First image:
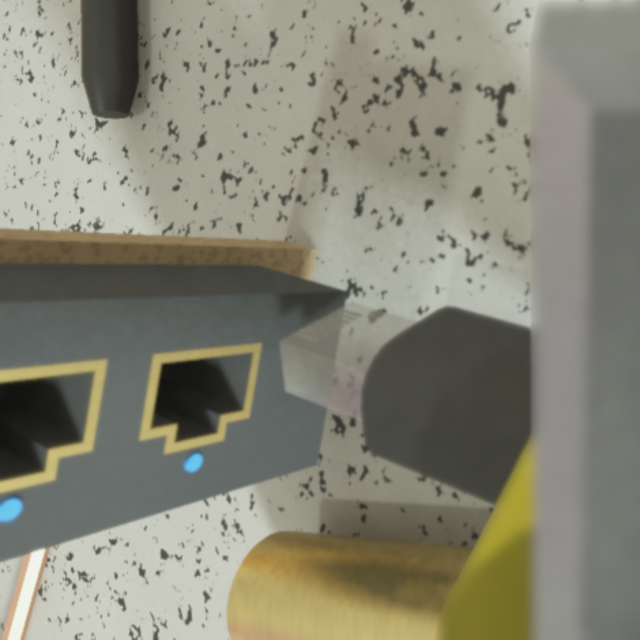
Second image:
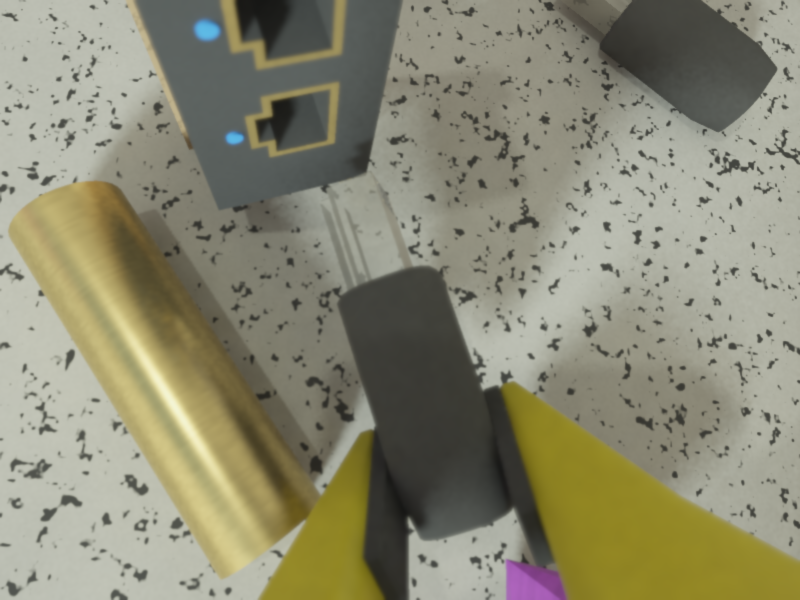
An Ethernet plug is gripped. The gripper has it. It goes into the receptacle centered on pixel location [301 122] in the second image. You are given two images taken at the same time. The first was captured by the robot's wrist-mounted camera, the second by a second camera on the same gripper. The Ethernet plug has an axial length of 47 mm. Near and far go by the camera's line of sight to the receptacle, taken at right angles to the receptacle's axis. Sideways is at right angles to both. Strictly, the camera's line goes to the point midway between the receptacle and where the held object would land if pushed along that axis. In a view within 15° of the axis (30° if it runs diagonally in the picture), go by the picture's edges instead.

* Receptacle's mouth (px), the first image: (204, 388)
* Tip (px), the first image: (318, 344)
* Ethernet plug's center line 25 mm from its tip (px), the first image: (490, 403)
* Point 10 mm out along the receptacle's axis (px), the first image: (264, 413)
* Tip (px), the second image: (359, 191)
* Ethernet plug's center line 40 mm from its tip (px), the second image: (450, 463)
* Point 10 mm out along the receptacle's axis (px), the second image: (323, 191)
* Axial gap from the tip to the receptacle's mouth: 0.7 cm
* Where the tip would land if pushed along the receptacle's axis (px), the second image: (343, 146)
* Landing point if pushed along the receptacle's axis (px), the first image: (275, 329)
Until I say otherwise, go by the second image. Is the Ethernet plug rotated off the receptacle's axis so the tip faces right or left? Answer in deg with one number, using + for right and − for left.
0
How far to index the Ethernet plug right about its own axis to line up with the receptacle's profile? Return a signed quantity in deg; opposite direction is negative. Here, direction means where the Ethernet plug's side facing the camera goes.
21
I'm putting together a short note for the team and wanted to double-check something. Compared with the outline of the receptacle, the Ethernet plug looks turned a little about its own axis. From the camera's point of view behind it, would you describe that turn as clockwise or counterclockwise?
Counterclockwise
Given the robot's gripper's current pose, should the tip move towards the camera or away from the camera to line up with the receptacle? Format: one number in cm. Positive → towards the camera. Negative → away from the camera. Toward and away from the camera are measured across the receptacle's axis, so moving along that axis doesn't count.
1.0
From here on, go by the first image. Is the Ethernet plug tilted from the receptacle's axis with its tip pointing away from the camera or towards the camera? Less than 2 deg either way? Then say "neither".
neither
